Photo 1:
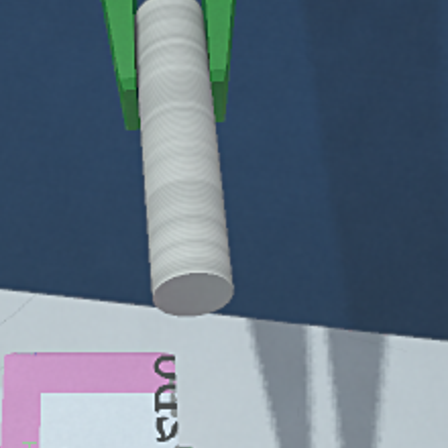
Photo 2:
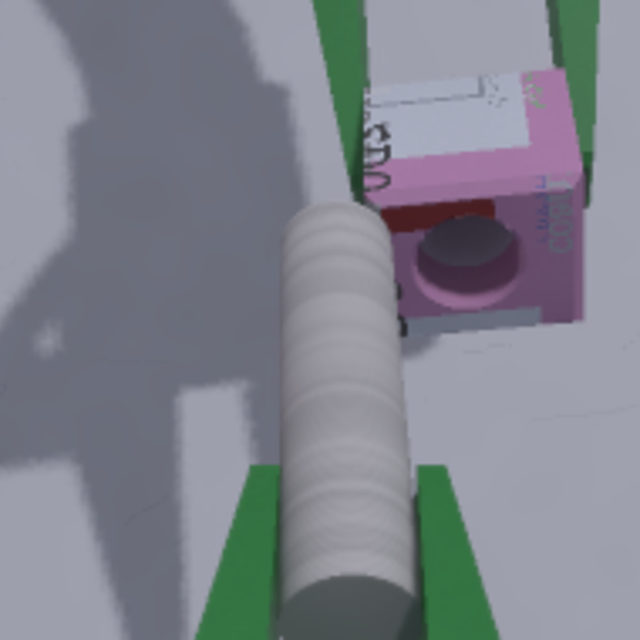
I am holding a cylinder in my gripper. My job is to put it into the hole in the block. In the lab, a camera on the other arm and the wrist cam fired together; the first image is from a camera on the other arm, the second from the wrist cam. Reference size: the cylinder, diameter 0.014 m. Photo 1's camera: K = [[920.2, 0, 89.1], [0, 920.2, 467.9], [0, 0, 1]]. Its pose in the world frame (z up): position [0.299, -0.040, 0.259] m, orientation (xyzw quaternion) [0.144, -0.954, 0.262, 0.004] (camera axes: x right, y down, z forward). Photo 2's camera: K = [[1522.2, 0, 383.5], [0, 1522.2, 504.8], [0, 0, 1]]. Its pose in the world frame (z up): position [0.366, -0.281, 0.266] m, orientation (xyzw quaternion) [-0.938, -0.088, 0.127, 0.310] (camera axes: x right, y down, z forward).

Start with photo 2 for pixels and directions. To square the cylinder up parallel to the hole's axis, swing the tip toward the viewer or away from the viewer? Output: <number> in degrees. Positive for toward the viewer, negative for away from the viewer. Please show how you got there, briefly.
Tip at [336, 247]
50 mm back along its center line: [347, 524]
If it were straight, that would be at [332, 536]
The difference has a component of 11.1 px toward the viewer
At about 6.72 px/mm, that's 11.1 / 6.72 = 1.7 mm
Its tail end leans asin(1.7 / 50) = 2° that way, so its tip points away from the viewer
=> 2

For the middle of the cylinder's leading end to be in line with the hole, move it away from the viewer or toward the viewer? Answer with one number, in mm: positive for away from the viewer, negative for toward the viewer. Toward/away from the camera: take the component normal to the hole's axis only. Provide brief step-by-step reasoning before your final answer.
Photo 2: tip at [336, 247], hole at [468, 262]
Photo 1: tip at [192, 295], hole at [97, 381]
Let g be the gap along the axis, d the offset away from photo 2's camera, and s the offset to the right in photo 2
s ≈ -17.3 mm
In photo 2 it looks -3.5 mm out along the axis: 0.6 g + 0.8 d + 0.06 s = -3.5
In photo 1 it looks 14.8 mm out along the axis: 0.87 g - 0.49 d - 0.02 s = 14.8
Solving: g = 10.5 mm, d = -10.9 mm
=> 10.9

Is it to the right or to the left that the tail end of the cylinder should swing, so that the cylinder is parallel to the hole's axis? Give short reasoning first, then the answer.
Tip at [336, 247]
50 mm back along its center line: [347, 524]
If it were straight, that would be at [332, 536]
The difference has a component of 15.8 px to the right
At about 9.73 px/mm, that's 15.8 / 9.73 = 1.6 mm
Its tail end leans asin(1.6 / 50) = 2° that way, so its tip points to the left
=> left
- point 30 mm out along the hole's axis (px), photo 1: [96, 246]
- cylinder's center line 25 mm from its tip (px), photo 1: [182, 179]
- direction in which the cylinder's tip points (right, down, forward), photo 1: [0.03, 0.93, -0.37]
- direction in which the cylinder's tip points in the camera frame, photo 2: [-0.05, -0.69, 0.72]
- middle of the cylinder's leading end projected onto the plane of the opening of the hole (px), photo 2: [336, 200]
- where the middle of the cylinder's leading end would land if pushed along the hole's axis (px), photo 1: [195, 347]
